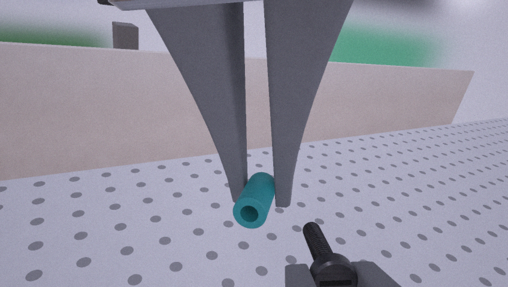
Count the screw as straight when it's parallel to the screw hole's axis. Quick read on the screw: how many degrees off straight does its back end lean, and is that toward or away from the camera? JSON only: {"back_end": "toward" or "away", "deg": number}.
{"back_end": "toward", "deg": 9}
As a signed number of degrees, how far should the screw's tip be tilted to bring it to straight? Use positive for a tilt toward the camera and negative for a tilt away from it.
+9°
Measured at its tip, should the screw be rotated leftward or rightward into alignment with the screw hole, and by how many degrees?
Rightward, 13°
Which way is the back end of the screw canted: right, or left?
It's canted right.
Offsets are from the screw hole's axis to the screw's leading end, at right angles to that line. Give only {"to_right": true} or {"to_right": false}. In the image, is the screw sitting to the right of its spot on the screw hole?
{"to_right": true}
